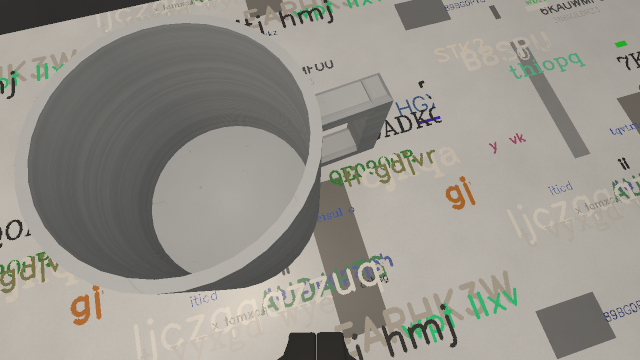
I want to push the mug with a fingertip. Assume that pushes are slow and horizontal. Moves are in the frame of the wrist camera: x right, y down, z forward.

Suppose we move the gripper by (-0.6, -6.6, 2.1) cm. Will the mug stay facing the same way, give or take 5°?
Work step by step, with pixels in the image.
The push goes from (316, 356) to (304, 194).
In the image, it goes mostly up.
The center of mass is at (230, 177). Projected to the push's height, it's at (241, 190).
The push's line passes right of the center of mass.
Pushing up, right of the center of mass, turns it counterclockwise.
Answer: No

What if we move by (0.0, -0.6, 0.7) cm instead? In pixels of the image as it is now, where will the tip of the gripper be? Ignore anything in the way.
(316, 333)

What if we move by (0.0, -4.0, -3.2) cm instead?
(315, 283)
